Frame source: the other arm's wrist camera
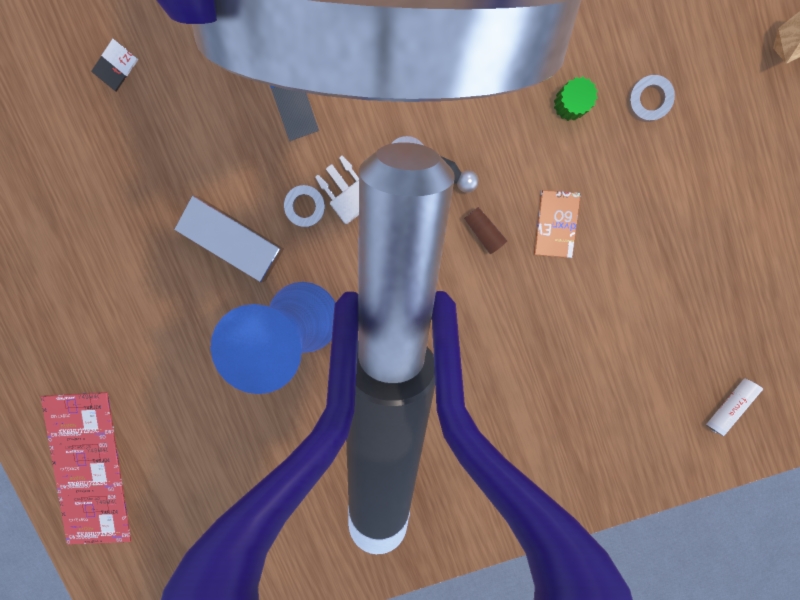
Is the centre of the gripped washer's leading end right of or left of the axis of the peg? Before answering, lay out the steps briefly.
Leading end at (383, 41), peg at (408, 155)
Gap along the axis ≈ 11.2 mm
Pushed straight on, it lands at (379, 153)
Its miss has a component of 29.1 px left
Scale that way ≈ 8.8 px/mm
Offset = 29.1 / 8.8 = 3.3 mm
Answer: left
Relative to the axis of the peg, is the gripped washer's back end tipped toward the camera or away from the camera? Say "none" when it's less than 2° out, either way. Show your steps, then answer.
If it were straight, the gripped washer would be seen about 78° from end-on
It's seen about 78° from end-on
Its back end leans 78 - 78 = 0°
Answer: none
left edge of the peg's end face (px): (376, 153)
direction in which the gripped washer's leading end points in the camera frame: [-0.05, 0.72, 0.69]
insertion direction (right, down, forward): [-0.06, 0.73, 0.69]
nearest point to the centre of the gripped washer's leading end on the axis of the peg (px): (417, 43)
